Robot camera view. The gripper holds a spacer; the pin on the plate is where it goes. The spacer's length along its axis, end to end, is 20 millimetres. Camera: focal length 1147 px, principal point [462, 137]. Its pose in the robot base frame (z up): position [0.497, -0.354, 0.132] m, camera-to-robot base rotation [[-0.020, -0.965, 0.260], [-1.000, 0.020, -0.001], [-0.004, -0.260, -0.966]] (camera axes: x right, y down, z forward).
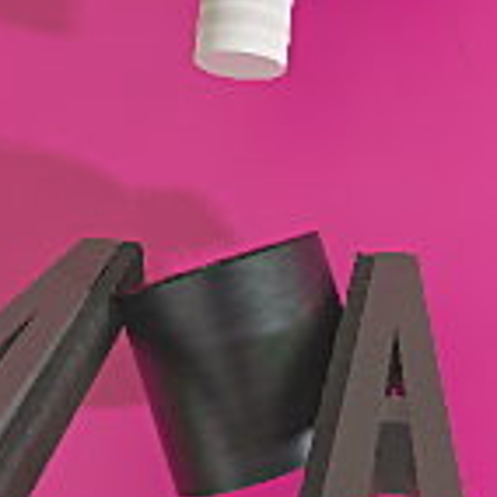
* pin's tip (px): [239, 65]
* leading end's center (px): [218, 261]
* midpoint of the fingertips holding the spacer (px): [250, 268]
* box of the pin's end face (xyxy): [194, 50, 285, 79]
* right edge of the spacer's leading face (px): [318, 229]
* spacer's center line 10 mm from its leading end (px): [249, 359]
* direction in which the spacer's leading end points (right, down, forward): [-0.30, -0.95, 0.02]
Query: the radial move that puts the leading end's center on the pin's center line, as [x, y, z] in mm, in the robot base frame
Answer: [0.0, 0.0, -0.4]
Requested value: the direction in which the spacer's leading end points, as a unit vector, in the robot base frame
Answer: [0.93, 0.28, 0.23]
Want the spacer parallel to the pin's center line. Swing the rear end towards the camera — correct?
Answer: yes
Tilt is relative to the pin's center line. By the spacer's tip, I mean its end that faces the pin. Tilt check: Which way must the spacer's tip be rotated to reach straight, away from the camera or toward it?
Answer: The tip must be rotated 9° away from the camera.
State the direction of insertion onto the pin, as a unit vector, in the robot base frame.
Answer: [1.00, -0.07, 0.00]
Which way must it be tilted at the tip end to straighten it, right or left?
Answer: right
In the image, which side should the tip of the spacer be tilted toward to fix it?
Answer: Right
